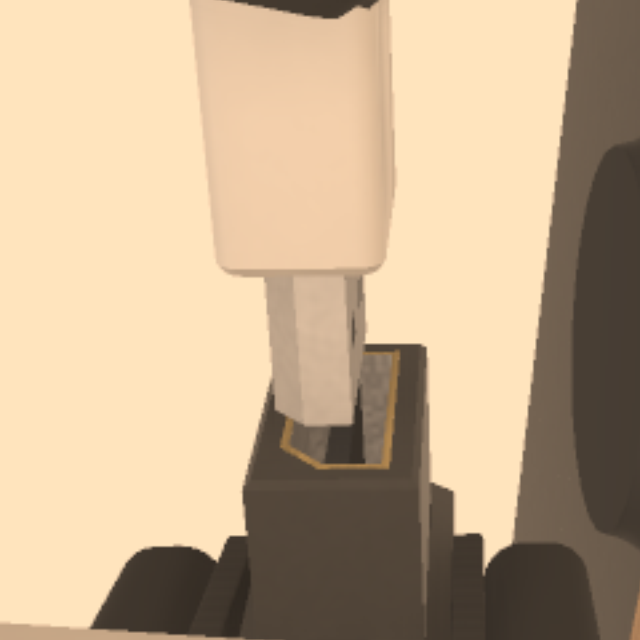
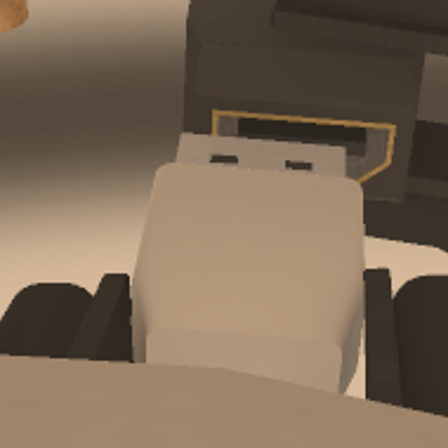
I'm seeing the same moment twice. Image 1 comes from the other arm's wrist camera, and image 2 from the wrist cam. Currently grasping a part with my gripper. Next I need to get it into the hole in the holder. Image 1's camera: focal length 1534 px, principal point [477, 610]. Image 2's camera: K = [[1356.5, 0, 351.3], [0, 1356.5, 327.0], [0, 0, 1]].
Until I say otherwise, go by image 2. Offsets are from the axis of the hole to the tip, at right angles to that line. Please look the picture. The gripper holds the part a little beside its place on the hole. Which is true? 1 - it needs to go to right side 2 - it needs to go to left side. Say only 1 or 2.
1
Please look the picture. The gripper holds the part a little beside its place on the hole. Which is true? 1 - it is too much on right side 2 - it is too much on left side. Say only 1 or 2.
2
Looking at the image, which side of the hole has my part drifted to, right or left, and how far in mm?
Left, 3.4 mm
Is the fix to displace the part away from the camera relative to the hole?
No
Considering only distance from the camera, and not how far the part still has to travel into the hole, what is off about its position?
It is too far from the camera
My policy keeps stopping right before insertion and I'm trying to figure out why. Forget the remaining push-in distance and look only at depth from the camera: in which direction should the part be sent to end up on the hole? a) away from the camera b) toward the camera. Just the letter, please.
b
